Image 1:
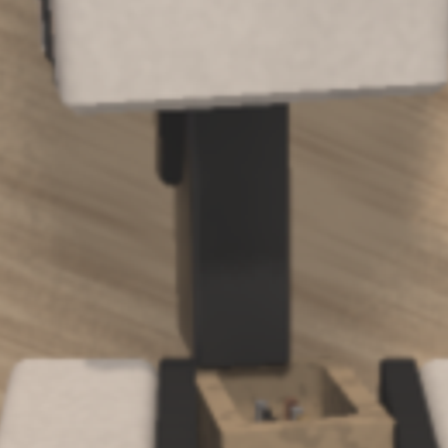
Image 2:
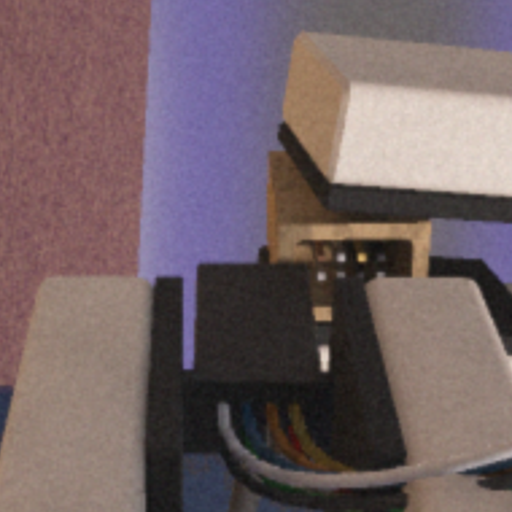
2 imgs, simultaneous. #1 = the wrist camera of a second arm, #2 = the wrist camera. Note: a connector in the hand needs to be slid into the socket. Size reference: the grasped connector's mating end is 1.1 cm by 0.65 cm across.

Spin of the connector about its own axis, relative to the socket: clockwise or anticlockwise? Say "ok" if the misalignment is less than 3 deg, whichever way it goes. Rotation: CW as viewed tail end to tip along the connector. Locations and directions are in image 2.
ok
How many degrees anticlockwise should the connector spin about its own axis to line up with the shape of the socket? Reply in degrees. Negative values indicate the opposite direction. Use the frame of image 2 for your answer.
1
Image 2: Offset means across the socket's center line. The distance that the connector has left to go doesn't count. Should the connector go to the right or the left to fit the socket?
It should go to the right.
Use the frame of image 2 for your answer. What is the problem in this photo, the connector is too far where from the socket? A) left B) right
A
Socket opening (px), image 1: (284, 391)
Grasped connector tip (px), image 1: (232, 347)
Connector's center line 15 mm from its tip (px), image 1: (228, 125)
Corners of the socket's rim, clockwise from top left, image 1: (213, 369), (321, 362), (362, 415), (243, 423)
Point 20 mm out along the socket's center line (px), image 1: (283, 66)
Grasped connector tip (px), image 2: (251, 291)
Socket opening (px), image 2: (352, 273)
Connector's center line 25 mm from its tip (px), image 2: (257, 415)
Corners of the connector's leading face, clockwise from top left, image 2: (196, 260), (307, 261), (304, 321), (196, 320)
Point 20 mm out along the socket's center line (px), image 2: (376, 366)
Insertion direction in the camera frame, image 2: [0.00, -0.52, 0.85]
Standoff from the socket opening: 0.0 cm
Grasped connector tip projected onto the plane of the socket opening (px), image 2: (251, 290)
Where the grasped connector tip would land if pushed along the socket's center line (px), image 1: (232, 351)
